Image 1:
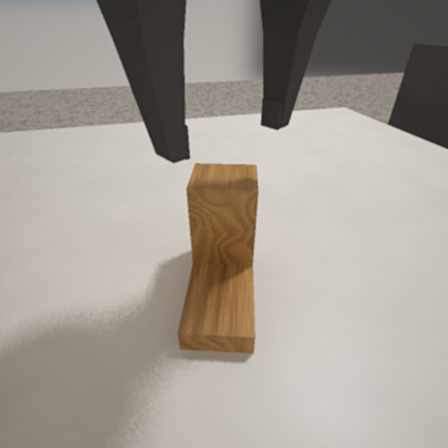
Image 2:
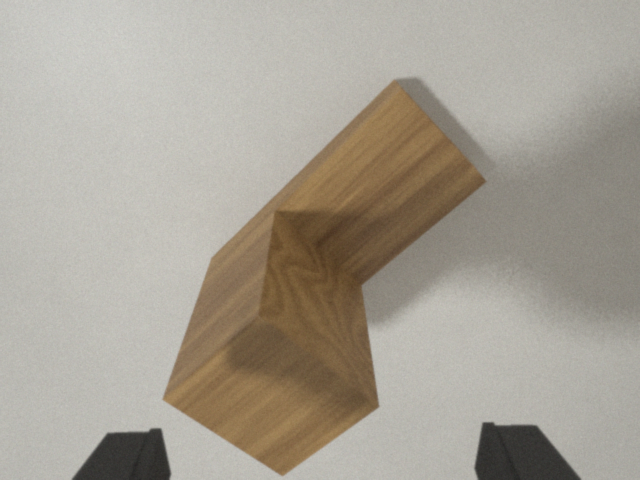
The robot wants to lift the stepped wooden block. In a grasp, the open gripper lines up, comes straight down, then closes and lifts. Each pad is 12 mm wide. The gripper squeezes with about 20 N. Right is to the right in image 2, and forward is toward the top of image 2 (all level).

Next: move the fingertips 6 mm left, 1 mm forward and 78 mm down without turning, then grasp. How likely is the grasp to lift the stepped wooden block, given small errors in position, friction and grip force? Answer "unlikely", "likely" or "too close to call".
unlikely

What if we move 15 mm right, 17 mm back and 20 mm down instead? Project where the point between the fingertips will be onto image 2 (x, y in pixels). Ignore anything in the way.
(384, 429)

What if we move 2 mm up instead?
(322, 458)
